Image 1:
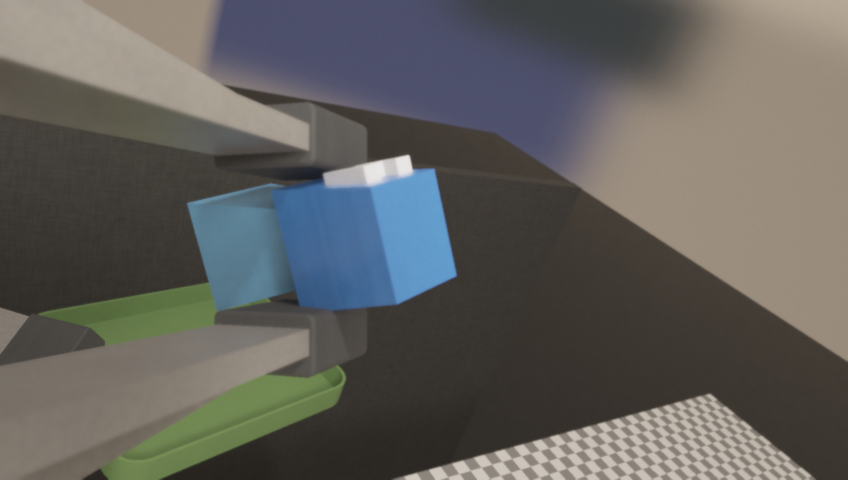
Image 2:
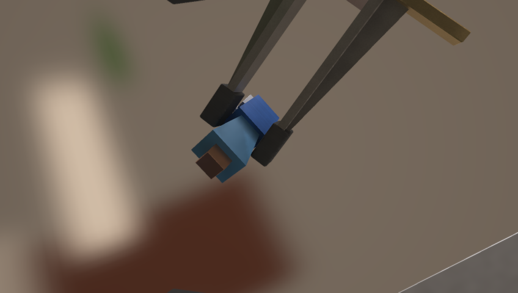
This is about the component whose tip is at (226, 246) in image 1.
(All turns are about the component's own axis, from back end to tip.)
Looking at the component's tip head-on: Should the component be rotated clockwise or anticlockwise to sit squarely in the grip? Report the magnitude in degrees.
15 degrees anticlockwise
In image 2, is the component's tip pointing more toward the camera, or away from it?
toward
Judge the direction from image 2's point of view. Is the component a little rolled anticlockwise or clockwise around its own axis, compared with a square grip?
clockwise
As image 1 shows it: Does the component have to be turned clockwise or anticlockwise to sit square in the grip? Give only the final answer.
clockwise
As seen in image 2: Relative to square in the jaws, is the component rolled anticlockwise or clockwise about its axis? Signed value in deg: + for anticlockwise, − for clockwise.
-15
